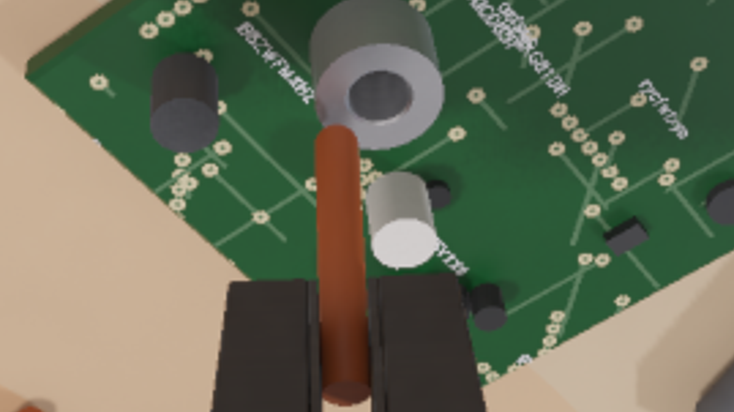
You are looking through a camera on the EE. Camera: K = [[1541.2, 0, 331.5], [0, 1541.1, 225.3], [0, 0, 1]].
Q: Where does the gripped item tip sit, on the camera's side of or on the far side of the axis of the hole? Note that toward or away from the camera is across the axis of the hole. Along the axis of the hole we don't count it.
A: far side
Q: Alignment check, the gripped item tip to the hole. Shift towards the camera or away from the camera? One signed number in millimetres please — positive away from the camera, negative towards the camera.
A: -2.2
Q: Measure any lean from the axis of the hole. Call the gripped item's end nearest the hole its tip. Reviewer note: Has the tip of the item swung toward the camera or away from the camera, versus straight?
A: The tip has swung 12° toward the camera.
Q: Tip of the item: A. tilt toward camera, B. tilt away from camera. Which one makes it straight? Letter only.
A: B
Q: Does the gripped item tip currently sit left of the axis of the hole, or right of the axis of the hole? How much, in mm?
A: left, 4.7 mm
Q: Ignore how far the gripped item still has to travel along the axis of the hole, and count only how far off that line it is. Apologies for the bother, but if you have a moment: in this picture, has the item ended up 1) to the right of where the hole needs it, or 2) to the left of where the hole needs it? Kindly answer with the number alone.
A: 2
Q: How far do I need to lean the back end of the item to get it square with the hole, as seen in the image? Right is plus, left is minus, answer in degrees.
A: 4°
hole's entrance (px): (379, 98)
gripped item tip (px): (336, 129)
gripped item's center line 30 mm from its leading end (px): (346, 389)
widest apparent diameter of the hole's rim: 62 px
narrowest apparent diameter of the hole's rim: 50 px
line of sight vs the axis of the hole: 36°
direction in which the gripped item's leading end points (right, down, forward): [-0.03, -0.80, 0.60]
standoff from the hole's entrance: 1.2 mm
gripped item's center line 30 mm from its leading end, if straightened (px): (362, 341)
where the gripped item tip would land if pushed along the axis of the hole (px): (335, 122)
